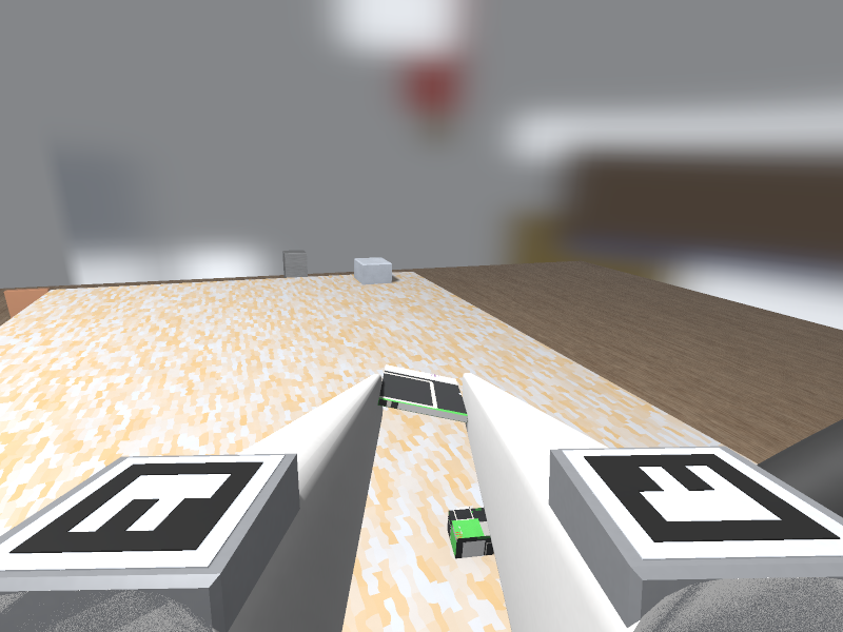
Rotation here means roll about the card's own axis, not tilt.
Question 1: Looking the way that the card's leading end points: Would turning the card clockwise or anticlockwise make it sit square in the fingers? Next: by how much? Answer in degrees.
Anticlockwise, 13°
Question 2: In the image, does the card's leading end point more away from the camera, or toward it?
Away
